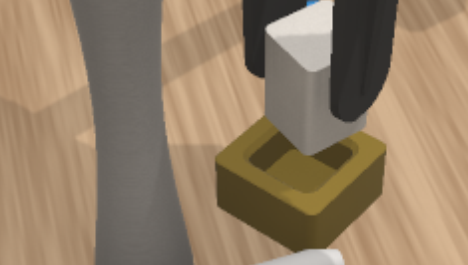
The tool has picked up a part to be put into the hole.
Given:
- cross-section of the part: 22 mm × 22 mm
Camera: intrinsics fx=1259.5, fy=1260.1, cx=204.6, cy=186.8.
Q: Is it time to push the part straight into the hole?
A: Not yet. Tilt the part's top 2.6 deg away from the camera, pivoting on its bottom. Roll it 16.2 deg counterclockwise, as seen from its top. Shift the part 4 mm left and 6 mm toward the camera. Then guide it straight in.
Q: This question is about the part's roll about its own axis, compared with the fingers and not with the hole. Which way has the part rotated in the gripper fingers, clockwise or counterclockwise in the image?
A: Clockwise
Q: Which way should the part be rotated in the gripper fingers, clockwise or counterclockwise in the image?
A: Counterclockwise
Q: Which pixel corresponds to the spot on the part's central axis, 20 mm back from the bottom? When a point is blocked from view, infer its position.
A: [317, 67]
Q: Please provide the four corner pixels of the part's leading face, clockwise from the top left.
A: [260, 112], [322, 81], [369, 126], [306, 158]
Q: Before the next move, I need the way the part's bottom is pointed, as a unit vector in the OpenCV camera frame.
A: [0.03, 0.67, 0.74]
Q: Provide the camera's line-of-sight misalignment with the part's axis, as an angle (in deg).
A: 45.0
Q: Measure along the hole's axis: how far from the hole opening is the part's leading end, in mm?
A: 7 mm
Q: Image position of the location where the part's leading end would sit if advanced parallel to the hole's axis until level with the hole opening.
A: [314, 136]
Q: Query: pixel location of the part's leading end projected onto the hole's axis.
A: [301, 134]
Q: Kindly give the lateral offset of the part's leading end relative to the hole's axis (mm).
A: 7
